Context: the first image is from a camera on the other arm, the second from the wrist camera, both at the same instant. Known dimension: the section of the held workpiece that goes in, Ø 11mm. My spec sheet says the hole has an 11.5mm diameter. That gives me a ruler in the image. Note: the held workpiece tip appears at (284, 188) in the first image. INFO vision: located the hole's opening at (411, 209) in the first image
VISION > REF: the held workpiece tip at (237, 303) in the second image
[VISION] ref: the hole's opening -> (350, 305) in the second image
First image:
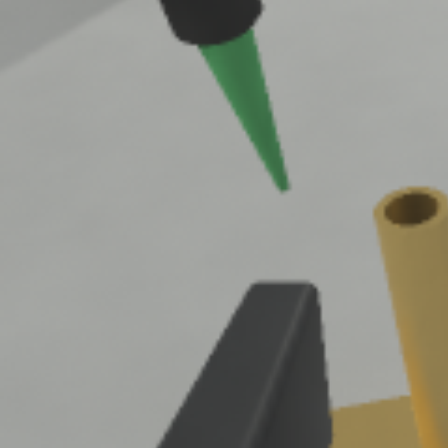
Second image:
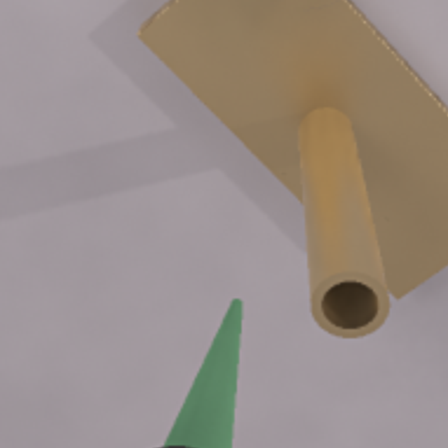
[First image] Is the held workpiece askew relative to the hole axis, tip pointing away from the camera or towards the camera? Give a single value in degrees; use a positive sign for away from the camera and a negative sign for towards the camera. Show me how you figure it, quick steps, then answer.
Tip at (284, 188)
30 mm back along its center line: (236, 65)
If it were straight, that would be at (251, 55)
The difference has a component of 6.7 px towards the camera
At about 2.73 px/mm, that's 6.7 / 2.73 = 2.5 mm
Its rear end leans asin(2.5 / 30) = 5° that way, so its tip points away from the camera
Answer: 5
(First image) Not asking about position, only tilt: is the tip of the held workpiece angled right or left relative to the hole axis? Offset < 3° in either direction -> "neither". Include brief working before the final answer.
Tip at (284, 188)
30 mm back along its center line: (236, 65)
If it were straight, that would be at (251, 55)
The difference has a component of 16.2 px left
At about 5.6 px/mm, that's 16.2 / 5.6 = 2.9 mm
Its rear end leans asin(2.9 / 30) = 6° that way, so its tip points right
Answer: Right
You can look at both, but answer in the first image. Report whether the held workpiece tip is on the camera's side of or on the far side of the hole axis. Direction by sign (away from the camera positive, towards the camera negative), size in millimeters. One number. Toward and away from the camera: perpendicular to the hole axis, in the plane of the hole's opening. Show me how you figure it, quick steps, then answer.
The first image: tip at (284, 188), hole at (411, 209)
The second image: tip at (237, 303), hole at (350, 305)
Let g be the gap along the axis, d the offset away from the first image's camera, and s the offset to the right in the first image
s ≈ -24.0 mm
In the first image it looks 8.2 mm out along the axis: 0.81 g + 0.58 d + 0.03 s = 8.2
In the second image it looks -2.2 mm out along the axis: 0.61 g - 0.47 d + 0.64 s = -2.2
Solving: g = 16.1 mm, d = -7.1 mm
Answer: -7.1
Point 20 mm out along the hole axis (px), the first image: (397, 128)
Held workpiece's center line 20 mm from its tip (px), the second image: (216, 383)
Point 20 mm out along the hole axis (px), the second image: (360, 377)
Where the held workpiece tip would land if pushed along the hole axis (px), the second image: (240, 252)
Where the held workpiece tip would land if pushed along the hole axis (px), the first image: (300, 252)
